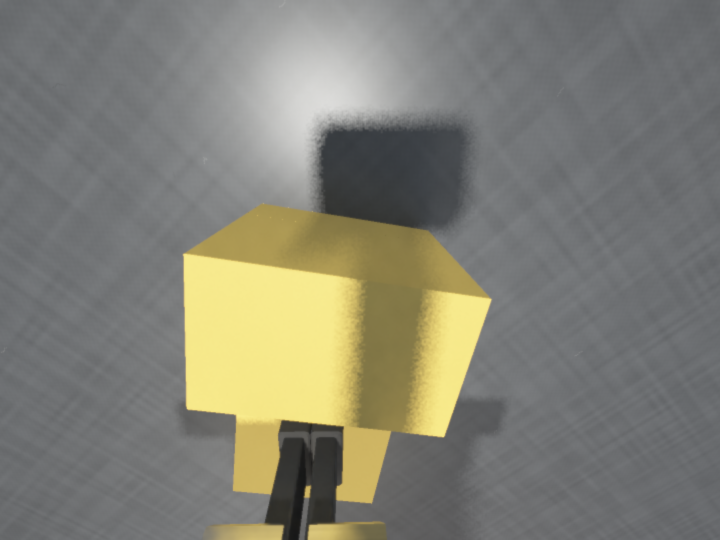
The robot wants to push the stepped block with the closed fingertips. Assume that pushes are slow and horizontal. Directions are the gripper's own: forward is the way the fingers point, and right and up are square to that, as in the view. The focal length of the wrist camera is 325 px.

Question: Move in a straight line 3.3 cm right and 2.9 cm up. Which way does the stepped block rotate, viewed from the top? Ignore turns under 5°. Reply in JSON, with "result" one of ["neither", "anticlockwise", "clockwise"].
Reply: {"result": "anticlockwise"}

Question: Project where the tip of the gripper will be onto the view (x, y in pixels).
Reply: (420, 330)

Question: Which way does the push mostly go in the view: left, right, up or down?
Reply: right

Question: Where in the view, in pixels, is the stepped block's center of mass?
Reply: (326, 352)

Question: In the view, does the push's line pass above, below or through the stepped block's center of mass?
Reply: Below it

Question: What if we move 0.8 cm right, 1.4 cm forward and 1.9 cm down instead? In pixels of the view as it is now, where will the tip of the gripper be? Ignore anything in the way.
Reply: (343, 417)

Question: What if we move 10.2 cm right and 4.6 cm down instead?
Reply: (575, 494)

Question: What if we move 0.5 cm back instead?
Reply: (316, 416)
